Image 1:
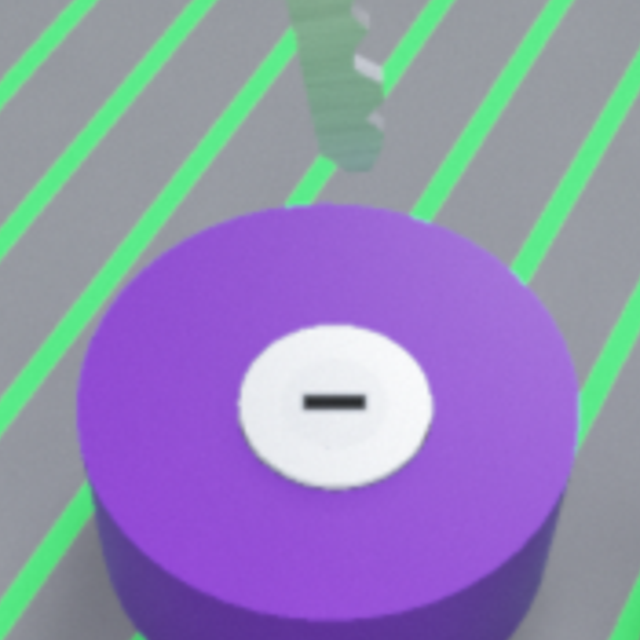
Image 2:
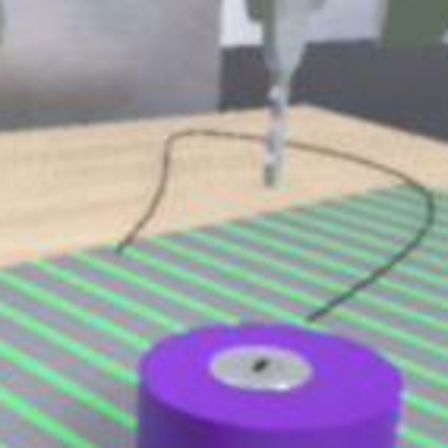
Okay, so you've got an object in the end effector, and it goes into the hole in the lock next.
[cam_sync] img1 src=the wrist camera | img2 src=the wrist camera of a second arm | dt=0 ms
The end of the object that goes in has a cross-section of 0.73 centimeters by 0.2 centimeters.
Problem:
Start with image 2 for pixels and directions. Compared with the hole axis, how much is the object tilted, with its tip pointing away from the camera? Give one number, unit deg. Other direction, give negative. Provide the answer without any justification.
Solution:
-9
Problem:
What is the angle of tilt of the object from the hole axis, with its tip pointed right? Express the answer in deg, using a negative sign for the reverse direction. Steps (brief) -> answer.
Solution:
Tip at (270, 187)
30 mm back along its center line: (283, 45)
If it were straight, that would be at (279, 46)
The difference has a component of 3.7 px right
At about 4.76 px/mm, that's 3.7 / 4.76 = 0.8 mm
Its rear end leans asin(0.8 / 30) = 2° that way, so its tip points left
Answer: -2
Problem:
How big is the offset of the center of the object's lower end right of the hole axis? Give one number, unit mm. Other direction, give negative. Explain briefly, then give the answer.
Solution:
Tip at (270, 187), hole at (260, 365)
Gap along the axis ≈ 43.2 mm
Pushed straight in, it lands at (257, 368)
Its miss has a component of 2.6 px left
Scale that way ≈ 4.25 px/mm
Offset = 2.6 / 4.25 = 0.6 mm
Answer: -0.6
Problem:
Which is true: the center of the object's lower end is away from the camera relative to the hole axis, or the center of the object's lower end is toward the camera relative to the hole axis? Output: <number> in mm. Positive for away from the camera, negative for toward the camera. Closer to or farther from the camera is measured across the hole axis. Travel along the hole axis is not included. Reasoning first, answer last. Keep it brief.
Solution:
Image 2: tip at (270, 187), hole at (260, 365)
Image 1: tip at (360, 164), hole at (335, 402)
Let g be the gap along the axis, d the offset away from image 2's camera, and s the offset to the right in image 2
s ≈ -0.6 mm
In image 2 it looks 39.1 mm out along the axis: 0.92 g + 0.39 d = 39.1
In image 1 it looks 1.9 mm across the axis (right is positive): -0.95 d - 0.31 s = 1.9
Solving: g = 43.3 mm, d = -1.8 mm
Answer: -1.8
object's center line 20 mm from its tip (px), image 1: (332, 19)
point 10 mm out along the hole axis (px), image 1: (336, 355)
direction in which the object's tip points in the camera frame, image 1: [0.16, 0.55, 0.82]
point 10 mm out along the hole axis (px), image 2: (263, 326)
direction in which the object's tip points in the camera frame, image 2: [-0.08, 0.96, 0.27]
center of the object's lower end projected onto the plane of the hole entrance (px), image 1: (350, 403)
